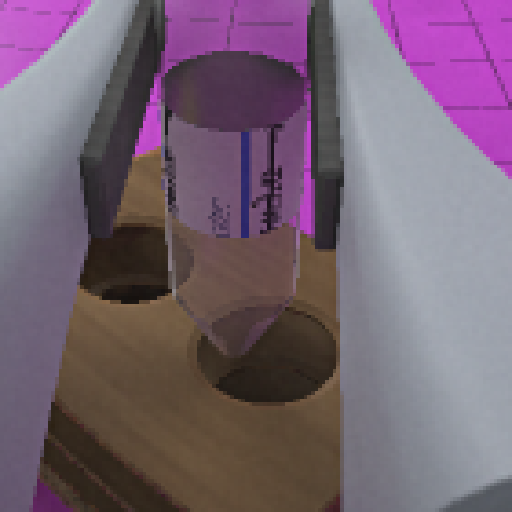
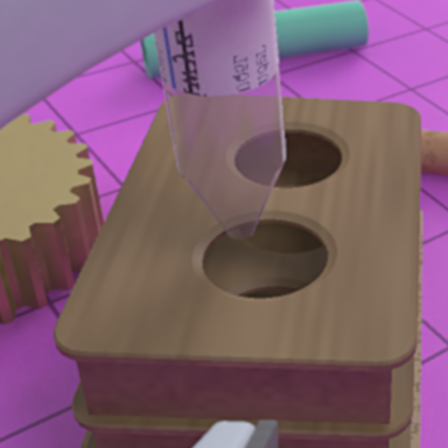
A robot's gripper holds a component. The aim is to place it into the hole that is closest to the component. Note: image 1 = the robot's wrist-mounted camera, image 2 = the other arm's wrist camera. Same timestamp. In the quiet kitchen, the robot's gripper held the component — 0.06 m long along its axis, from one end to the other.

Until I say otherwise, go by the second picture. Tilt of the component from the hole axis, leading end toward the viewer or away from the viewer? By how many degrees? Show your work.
Leading end at (240, 231)
30 mm back along its center line: (220, 65)
If it were straight, that would be at (226, 62)
The difference has a component of 2.8 px toward the viewer
At about 3.35 px/mm, that's 2.8 / 3.35 = 0.8 mm
Its tail end leans asin(0.8 / 30) = 2° that way, so its leading end points away from the viewer
Final answer: away, 2°
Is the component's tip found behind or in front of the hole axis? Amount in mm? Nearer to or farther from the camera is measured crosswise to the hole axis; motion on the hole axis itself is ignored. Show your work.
The second picture: leading end at (240, 231), hole at (265, 252)
The first picture: leading end at (233, 346), hole at (268, 349)
Let g be the gap along the axis, d the offset away from the second picture's camera, and s the offset to the right in the second picture
s ≈ -3.6 mm
In the second picture it looks 3.7 mm out along the axis: 0.78 g + 0.63 d + 0.01 s = 3.7
In the first picture it looks -4.7 mm across the axis (right is positive): -0.88 d + 0.48 s = -4.7
Solving: g = 2.1 mm, d = 3.4 mm
Final answer: behind, 3.4 mm
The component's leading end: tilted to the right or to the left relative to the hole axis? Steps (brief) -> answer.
Leading end at (240, 231)
30 mm back along its center line: (220, 65)
If it were straight, that would be at (226, 62)
The difference has a component of 6.6 px to the left
At about 7.36 px/mm, that's 6.6 / 7.36 = 0.9 mm
Its tail end leans asin(0.9 / 30) = 2° that way, so its leading end points to the right
Final answer: right
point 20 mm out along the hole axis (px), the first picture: (270, 250)
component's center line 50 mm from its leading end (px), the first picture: (233, 48)
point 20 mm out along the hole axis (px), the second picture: (258, 146)
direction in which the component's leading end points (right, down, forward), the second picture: [-0.04, 0.79, 0.61]
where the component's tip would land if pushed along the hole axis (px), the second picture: (241, 241)
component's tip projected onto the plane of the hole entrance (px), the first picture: (233, 355)
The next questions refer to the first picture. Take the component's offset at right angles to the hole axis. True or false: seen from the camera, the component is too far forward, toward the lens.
True
